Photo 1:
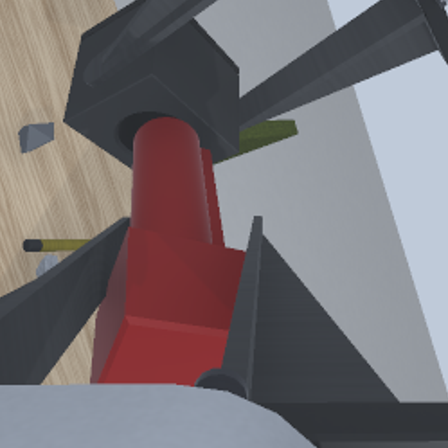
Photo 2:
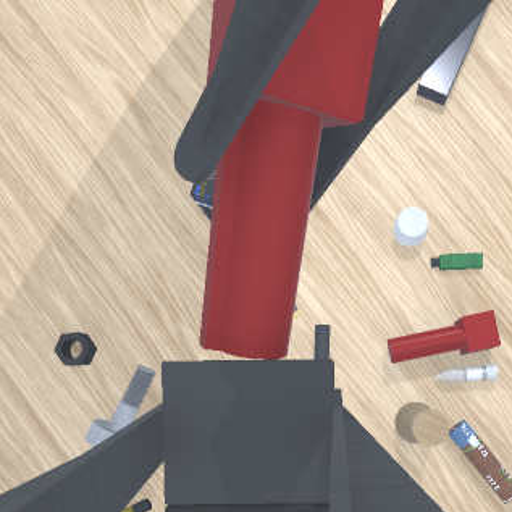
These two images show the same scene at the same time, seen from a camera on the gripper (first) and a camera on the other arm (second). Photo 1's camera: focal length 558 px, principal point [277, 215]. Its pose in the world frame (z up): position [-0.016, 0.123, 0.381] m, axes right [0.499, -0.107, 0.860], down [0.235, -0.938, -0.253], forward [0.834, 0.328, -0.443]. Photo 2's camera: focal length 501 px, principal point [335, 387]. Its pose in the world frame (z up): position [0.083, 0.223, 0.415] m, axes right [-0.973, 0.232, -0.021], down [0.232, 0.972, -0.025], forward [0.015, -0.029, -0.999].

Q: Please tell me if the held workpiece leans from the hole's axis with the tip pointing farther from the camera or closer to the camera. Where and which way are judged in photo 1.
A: Farther

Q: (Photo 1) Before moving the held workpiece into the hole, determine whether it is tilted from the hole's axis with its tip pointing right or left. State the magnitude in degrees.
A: Left, 4°

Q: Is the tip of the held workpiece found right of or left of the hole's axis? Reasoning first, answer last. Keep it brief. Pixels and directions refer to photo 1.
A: Tip at [166, 145], hole at [155, 138]
Gap along the axis ≈ 3.5 mm
Pushed straight in, it lands at [167, 137]
Its miss has a component of 12.4 px right
Scale that way ≈ 3.28 px/mm
Offset = 12.4 / 3.28 = 3.8 mm
Answer: Right

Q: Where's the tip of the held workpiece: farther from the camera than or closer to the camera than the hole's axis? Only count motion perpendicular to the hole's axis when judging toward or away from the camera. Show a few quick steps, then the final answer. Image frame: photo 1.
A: Photo 1: tip at [166, 145], hole at [155, 138]
Photo 2: tip at [250, 348], hole at [258, 361]
Let g be the gap along the axis, d the offset away from photo 1's camera, and s the offset to the right in photo 1
s ≈ 3.8 mm
In photo 1 it looks 1.7 mm out along the axis: 0.78 g + 0.63 d - 0.01 s = 1.7
In photo 2 it looks 3.6 mm out along the axis: 1.0 g - 0.02 d + 0.02 s = 3.6
Solving: g = 3.5 mm, d = -1.6 mm
Answer: Closer

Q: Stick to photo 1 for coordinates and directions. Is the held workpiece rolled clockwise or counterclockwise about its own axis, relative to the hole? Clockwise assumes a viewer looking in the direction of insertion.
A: Counterclockwise

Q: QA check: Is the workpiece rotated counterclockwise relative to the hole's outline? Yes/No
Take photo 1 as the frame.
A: Yes

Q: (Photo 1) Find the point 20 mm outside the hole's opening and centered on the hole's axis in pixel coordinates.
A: [149, 191]

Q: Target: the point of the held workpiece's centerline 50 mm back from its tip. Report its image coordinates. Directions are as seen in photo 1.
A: [172, 257]

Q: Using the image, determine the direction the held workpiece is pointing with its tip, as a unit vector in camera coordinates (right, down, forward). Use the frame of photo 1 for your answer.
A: [-0.17, -0.63, 0.75]

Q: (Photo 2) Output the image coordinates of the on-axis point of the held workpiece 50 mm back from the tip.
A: [276, 148]

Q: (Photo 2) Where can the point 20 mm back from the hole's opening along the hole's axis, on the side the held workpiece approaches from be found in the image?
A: [257, 289]

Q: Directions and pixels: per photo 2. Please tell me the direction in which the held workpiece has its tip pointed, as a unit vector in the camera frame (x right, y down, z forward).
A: [-0.18, 0.94, 0.30]

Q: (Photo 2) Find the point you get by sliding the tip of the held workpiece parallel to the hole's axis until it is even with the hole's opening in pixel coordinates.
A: [250, 361]

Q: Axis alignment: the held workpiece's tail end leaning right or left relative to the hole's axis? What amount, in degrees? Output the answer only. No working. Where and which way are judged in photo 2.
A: Right, 8°

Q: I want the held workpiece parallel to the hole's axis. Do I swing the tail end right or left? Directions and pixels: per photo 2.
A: Left
